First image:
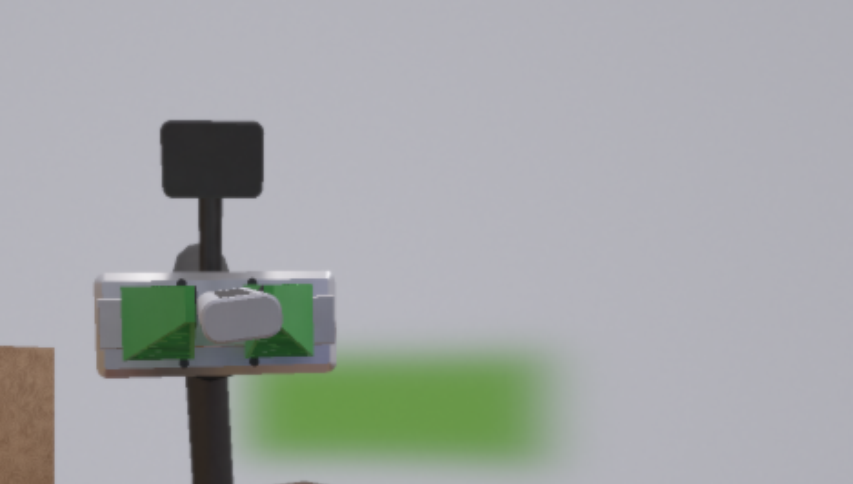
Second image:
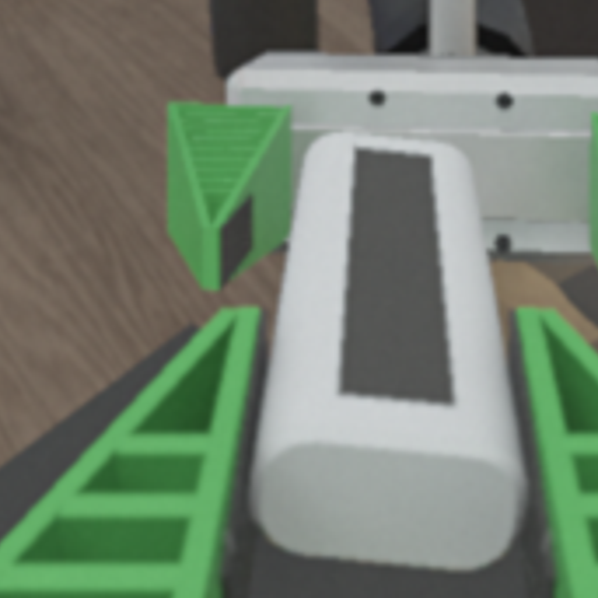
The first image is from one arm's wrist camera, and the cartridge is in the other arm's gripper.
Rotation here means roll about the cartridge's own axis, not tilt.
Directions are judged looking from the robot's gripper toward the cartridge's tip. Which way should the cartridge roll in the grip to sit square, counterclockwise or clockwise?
counterclockwise

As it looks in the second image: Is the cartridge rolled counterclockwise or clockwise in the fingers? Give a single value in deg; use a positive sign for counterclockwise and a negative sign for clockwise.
-7

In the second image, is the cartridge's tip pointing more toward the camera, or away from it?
away

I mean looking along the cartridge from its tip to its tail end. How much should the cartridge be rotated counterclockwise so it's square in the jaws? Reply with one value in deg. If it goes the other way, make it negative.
-7
